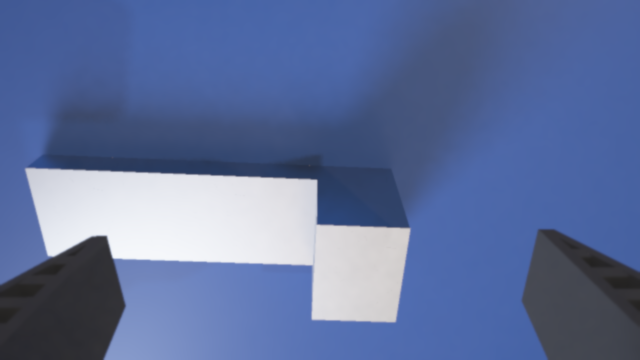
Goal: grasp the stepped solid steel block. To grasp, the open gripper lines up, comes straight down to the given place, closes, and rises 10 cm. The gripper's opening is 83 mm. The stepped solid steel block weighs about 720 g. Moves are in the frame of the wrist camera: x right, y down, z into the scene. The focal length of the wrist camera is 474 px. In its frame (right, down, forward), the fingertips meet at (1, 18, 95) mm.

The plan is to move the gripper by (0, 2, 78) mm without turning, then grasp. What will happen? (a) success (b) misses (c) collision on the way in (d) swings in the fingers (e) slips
a

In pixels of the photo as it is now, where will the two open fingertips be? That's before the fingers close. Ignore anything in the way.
(207, 235) and (433, 231)

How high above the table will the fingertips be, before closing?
18 mm
